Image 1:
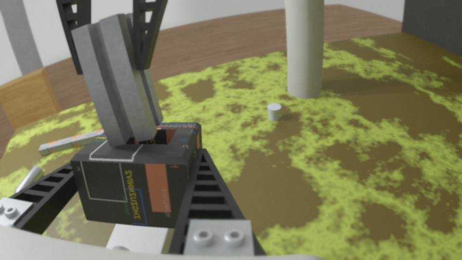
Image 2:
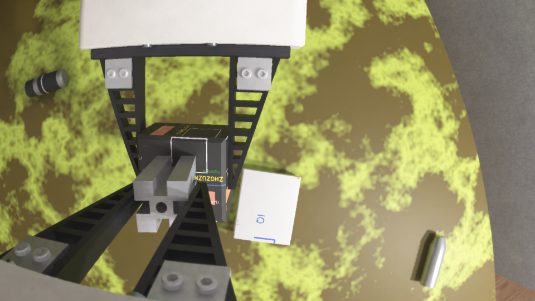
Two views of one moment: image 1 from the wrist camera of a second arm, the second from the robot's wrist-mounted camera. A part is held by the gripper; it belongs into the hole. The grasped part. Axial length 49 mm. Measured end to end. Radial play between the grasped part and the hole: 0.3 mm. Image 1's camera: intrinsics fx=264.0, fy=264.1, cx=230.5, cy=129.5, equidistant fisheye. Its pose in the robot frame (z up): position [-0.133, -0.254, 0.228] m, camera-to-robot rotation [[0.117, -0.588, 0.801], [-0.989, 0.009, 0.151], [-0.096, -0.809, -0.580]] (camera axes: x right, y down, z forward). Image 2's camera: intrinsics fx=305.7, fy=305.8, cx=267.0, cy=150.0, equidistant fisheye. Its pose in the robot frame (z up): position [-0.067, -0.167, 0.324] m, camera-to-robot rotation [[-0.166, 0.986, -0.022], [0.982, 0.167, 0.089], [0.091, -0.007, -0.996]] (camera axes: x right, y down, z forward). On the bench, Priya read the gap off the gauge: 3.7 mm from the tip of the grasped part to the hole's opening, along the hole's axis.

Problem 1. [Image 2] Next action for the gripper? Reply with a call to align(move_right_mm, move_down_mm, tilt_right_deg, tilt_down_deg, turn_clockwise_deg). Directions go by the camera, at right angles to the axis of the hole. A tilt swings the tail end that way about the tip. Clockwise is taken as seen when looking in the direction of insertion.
align(-4.5, 5.1, -11, 7, 1)
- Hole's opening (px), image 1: (151, 136)
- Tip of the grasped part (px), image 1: (137, 132)
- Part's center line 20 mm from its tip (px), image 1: (123, 88)
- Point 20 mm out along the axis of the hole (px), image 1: (147, 92)
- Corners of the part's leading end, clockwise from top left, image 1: (125, 126), (163, 118), (153, 138), (110, 146)
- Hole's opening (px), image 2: (171, 181)
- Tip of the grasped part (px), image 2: (176, 174)
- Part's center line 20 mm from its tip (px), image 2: (171, 185)
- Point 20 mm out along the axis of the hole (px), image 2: (159, 196)
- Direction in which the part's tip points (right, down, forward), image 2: [-0.17, -0.17, 0.97]
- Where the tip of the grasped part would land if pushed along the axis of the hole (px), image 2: (178, 172)
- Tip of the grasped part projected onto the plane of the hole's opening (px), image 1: (138, 140)
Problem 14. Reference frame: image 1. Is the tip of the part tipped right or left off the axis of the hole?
Right
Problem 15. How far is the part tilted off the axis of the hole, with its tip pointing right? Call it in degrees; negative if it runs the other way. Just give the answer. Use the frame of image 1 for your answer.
+12
